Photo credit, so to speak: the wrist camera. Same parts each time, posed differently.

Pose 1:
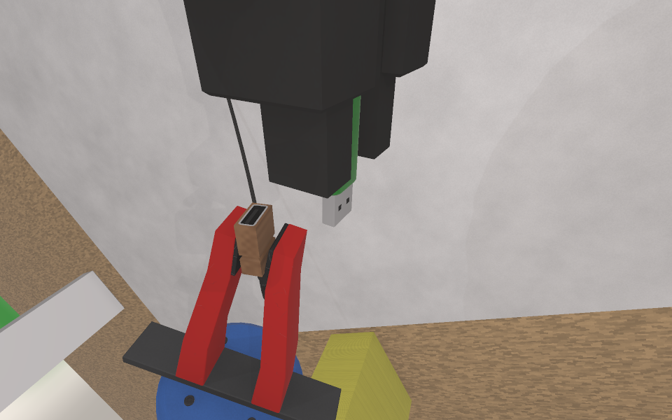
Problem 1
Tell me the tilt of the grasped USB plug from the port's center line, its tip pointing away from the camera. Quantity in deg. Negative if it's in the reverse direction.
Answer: 0

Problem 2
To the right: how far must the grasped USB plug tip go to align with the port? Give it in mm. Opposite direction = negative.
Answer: -28.4

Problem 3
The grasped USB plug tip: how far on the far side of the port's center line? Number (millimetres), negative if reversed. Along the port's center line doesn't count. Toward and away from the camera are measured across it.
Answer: -11.2

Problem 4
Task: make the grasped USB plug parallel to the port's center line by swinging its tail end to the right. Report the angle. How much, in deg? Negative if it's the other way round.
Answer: 0
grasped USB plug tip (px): (337, 216)
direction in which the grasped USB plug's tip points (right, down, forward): [-0.02, 0.85, 0.53]
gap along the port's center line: 4.3 mm

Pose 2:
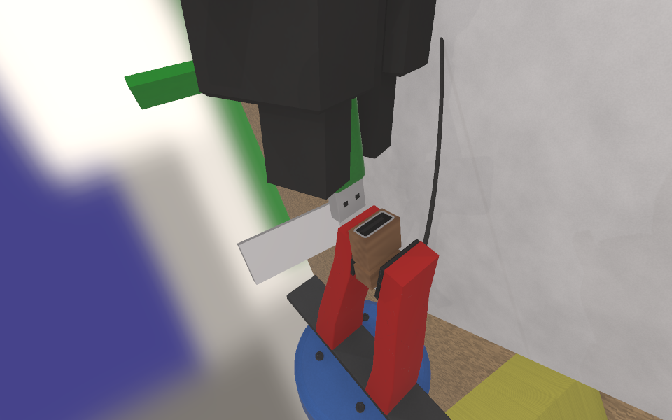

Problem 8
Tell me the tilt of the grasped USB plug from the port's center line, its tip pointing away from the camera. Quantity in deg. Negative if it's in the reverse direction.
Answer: 0

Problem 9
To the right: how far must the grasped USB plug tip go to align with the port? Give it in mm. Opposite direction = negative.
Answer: +7.7

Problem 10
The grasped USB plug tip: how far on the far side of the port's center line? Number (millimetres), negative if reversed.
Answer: +7.6

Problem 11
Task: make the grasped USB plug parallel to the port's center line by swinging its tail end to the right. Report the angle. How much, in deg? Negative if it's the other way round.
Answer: 0
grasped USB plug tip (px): (349, 211)
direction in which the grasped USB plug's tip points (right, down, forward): [0.15, 0.80, 0.58]
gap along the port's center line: 0.5 mm

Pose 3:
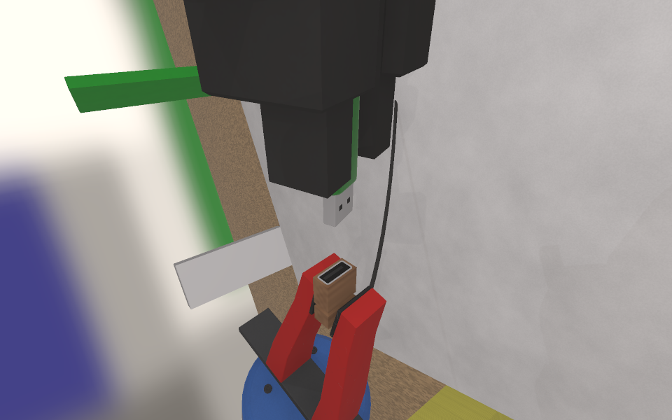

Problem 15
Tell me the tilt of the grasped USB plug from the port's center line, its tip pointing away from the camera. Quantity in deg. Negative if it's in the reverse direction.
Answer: 0

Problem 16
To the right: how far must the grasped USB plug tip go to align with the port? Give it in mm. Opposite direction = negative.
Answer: -1.1

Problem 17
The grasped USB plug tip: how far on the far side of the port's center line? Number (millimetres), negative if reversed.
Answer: -1.1

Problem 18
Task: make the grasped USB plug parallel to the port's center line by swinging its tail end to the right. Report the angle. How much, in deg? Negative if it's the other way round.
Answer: 0
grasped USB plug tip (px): (338, 216)
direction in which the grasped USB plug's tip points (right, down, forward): [0.00, 0.85, 0.52]
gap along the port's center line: 25.5 mm

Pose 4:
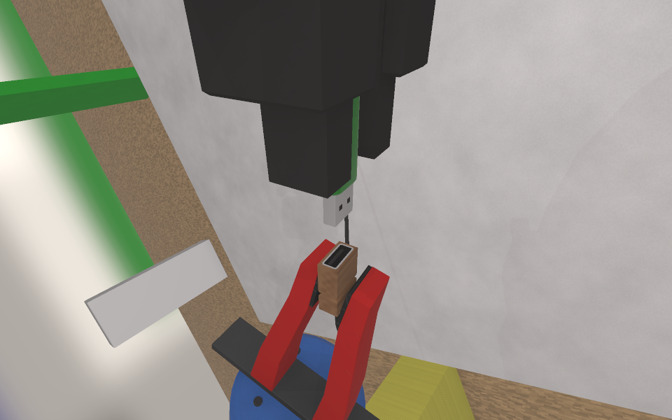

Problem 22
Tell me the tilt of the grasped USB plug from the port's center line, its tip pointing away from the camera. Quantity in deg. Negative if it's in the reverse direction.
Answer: 0

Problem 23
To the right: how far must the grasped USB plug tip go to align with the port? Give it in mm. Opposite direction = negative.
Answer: 0.0

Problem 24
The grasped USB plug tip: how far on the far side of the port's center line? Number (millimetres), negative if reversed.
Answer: 0.0

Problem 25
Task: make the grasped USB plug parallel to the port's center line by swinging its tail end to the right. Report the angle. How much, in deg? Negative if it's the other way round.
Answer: 0
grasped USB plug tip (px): (338, 216)
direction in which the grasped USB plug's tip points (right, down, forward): [0.00, 0.85, 0.52]
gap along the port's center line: 16.6 mm

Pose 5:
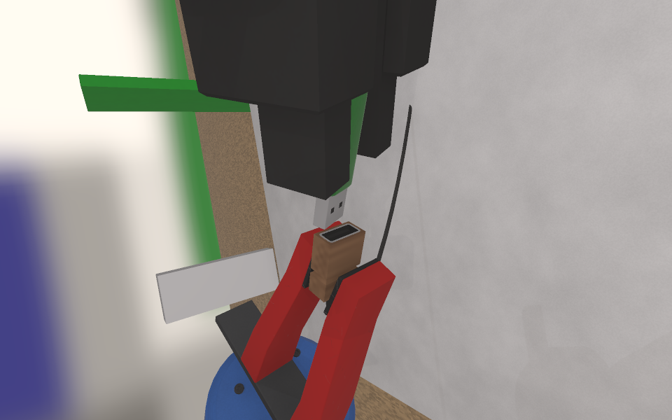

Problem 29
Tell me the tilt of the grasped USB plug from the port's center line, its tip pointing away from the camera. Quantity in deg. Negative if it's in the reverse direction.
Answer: +2

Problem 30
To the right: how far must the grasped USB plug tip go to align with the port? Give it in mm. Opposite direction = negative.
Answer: +4.3

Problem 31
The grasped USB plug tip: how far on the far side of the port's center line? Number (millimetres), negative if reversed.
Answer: +3.4

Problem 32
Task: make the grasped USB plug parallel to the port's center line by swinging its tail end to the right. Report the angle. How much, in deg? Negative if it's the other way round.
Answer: -2
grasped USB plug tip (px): (328, 220)
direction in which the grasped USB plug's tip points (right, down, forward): [-0.14, 0.87, 0.47]
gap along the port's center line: 2.0 mm
